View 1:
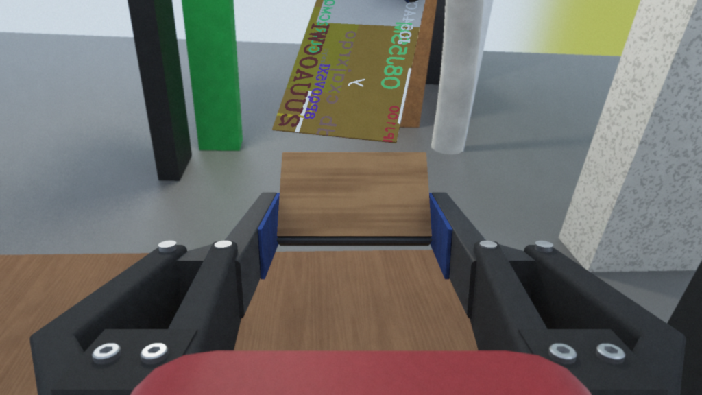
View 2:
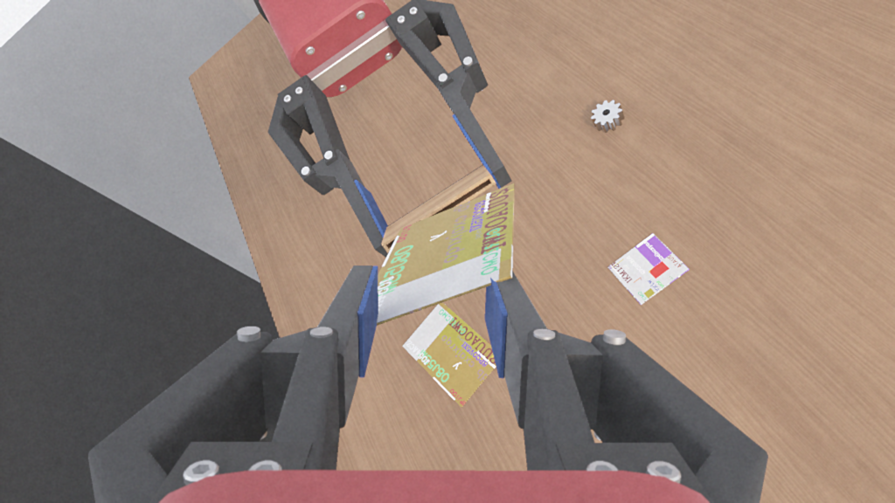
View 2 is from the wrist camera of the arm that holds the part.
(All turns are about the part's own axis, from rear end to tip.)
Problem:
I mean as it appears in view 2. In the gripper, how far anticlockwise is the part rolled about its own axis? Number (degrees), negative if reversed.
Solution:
+26

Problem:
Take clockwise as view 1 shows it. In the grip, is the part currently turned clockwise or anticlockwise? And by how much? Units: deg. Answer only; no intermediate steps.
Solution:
Clockwise, 26°

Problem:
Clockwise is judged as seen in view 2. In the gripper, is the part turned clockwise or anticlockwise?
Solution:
Anticlockwise

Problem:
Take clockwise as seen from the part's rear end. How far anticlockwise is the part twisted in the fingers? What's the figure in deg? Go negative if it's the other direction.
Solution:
+26
